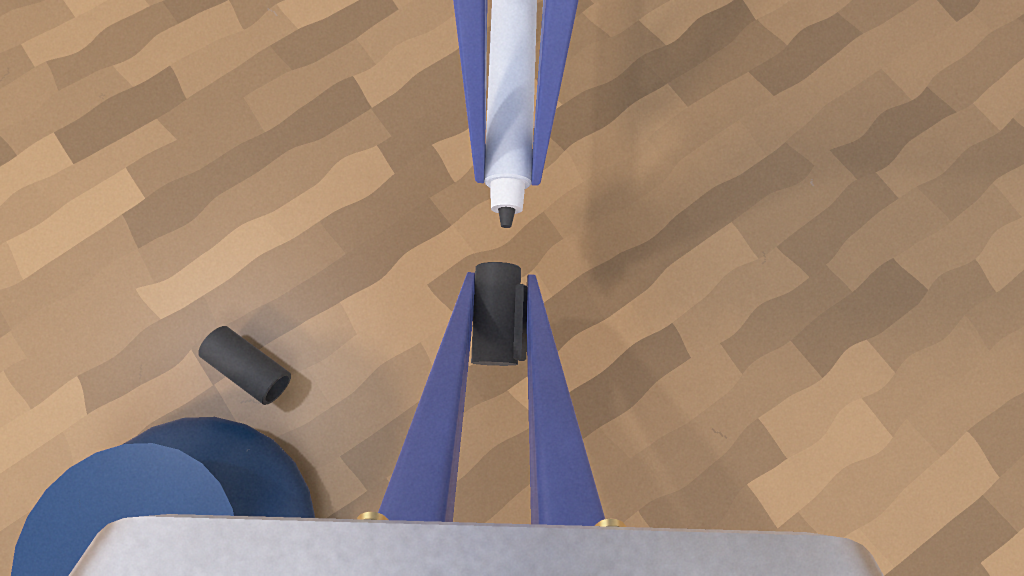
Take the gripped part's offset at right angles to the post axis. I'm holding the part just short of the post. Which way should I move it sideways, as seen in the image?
Right.
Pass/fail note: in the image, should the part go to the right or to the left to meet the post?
To the right
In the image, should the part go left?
No
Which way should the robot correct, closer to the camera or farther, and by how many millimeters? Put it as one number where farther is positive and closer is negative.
-8.0 mm
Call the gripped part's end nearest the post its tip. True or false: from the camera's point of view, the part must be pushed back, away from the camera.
False
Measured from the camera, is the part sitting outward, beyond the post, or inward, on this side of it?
Outward
